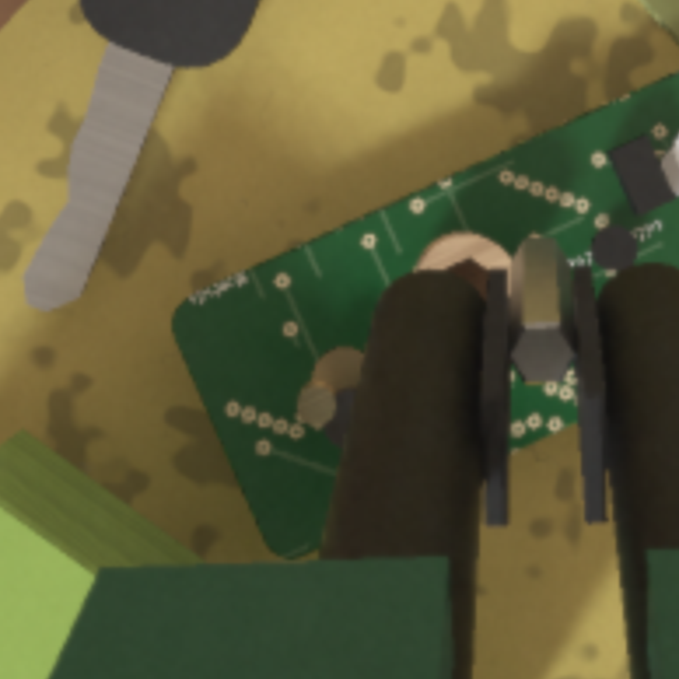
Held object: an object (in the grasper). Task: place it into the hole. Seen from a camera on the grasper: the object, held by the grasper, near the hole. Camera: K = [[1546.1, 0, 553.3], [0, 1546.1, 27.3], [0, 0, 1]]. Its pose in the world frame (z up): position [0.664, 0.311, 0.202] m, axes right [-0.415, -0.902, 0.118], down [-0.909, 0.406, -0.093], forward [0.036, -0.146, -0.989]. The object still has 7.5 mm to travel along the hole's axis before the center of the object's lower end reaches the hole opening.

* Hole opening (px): [467, 287]
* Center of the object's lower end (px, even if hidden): [539, 262]
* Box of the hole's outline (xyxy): [439, 258, 494, 316]
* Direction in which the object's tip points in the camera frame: [-0.02, -0.11, 0.99]
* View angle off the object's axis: 15°
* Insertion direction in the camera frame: [-0.12, 0.09, 0.99]
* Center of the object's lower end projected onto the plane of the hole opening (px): [532, 259]

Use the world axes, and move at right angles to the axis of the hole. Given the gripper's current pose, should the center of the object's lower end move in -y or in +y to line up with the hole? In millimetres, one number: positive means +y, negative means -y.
+8.5

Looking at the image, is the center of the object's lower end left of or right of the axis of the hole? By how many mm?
Right, 7.8 mm

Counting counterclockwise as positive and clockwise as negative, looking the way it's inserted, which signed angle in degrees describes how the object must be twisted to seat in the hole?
22°

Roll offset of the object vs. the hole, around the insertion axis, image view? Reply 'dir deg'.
cw 22

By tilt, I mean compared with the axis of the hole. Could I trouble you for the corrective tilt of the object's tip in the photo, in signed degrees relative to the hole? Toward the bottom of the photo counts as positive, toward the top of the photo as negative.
+12°

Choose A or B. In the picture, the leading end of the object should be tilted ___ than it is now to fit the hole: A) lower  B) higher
A

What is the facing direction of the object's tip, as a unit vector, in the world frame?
[0.14, -0.17, -0.97]

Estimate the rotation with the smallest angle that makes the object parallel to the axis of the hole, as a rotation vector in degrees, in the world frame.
[10, 8, 0]

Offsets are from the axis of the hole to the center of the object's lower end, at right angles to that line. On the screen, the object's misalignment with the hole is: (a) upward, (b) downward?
(a) upward

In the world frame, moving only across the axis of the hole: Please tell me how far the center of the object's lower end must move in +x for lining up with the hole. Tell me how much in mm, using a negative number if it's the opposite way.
+0.3
